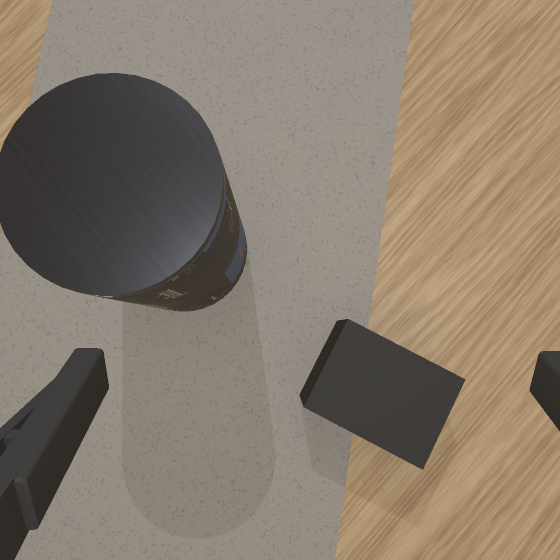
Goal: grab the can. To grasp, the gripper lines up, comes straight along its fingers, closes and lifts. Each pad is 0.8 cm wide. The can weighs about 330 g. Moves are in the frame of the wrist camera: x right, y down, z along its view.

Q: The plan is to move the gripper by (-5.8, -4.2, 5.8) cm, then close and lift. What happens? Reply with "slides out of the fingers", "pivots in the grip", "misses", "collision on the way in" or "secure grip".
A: secure grip

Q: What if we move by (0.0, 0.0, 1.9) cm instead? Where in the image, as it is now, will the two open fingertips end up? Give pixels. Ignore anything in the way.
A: (131, 355) and (496, 358)

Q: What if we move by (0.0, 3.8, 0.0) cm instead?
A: (107, 539) and (532, 540)
